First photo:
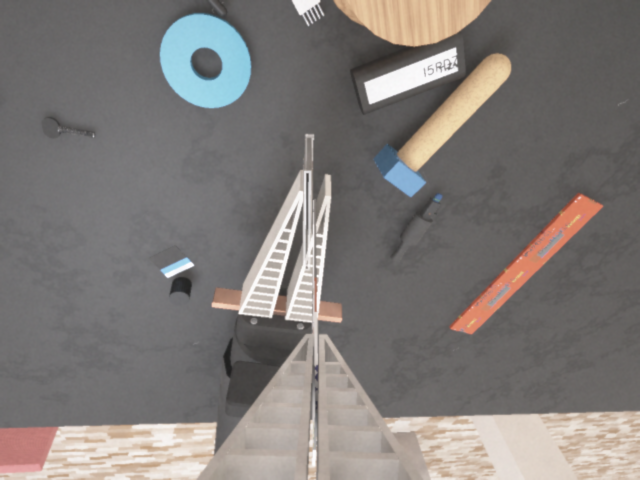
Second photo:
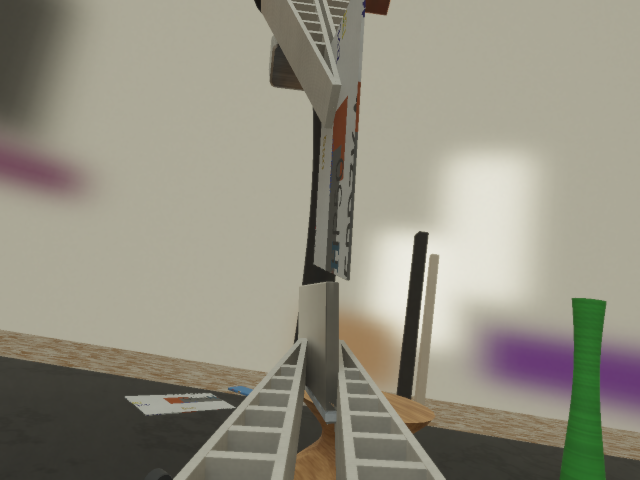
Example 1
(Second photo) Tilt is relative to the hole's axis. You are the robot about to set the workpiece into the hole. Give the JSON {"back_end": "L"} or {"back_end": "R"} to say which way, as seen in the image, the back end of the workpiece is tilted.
{"back_end": "R"}

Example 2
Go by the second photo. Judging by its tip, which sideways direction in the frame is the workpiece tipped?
Left

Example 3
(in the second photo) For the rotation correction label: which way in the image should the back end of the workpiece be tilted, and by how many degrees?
Left, 3°

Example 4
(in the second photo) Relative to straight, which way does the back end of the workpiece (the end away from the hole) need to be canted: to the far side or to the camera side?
Far side

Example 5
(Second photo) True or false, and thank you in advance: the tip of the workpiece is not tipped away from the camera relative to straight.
False

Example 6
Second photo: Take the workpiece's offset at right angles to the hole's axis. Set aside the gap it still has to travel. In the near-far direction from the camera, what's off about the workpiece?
It's too near the camera.

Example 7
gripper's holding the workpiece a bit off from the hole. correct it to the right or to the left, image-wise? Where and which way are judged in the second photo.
to the left

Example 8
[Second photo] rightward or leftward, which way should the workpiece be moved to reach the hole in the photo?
leftward
